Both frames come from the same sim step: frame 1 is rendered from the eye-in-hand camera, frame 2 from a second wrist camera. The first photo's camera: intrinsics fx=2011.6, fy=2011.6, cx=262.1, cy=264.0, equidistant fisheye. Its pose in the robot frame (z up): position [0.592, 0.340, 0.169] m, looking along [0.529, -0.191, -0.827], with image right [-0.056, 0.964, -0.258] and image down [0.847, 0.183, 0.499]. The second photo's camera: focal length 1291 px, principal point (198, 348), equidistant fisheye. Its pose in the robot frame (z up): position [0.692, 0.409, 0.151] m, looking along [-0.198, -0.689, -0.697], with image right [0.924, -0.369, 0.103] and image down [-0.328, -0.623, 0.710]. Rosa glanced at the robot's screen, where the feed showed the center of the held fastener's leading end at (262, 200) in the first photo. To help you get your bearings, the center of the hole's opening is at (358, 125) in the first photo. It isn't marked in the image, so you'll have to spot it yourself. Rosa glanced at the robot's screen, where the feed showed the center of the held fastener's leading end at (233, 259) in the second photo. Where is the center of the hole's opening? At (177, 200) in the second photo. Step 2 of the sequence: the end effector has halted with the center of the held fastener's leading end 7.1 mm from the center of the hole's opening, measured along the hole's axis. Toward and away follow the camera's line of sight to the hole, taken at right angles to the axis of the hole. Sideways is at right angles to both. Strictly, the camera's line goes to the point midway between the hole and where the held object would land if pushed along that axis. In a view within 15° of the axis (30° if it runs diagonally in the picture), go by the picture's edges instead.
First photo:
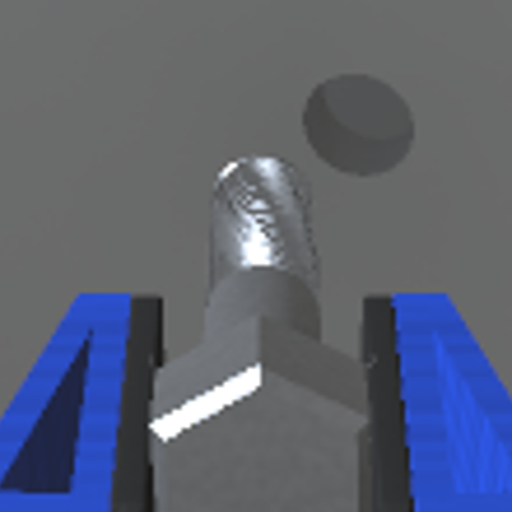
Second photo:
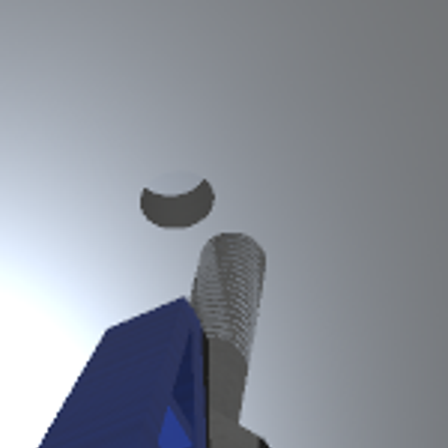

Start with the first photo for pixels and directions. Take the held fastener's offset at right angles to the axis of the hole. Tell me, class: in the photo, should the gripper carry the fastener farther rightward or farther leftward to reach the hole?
It should carry it farther rightward.
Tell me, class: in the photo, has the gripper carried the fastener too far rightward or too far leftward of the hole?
It has carried it too far leftward.
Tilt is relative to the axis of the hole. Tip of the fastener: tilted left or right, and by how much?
Left by 10°
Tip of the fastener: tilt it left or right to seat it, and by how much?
Right by 10°
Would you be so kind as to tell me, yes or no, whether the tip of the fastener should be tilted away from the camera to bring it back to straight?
No
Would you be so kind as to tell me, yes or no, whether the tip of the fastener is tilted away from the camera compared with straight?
Yes
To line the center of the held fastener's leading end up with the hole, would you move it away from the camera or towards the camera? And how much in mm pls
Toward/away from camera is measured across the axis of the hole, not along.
Towards, 5.8 mm
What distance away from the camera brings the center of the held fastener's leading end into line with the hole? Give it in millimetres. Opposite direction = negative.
-5.8
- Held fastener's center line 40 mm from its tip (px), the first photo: (262, 451)
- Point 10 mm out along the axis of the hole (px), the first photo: (329, 185)
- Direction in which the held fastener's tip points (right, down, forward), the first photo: [0.00, -0.40, 0.92]
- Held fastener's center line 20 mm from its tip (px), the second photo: (212, 358)
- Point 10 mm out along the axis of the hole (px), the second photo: (185, 255)
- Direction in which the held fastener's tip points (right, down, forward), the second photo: [0.13, -0.57, 0.81]
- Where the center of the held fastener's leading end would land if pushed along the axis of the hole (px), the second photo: (226, 221)
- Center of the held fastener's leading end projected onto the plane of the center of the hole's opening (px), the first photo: (285, 159)
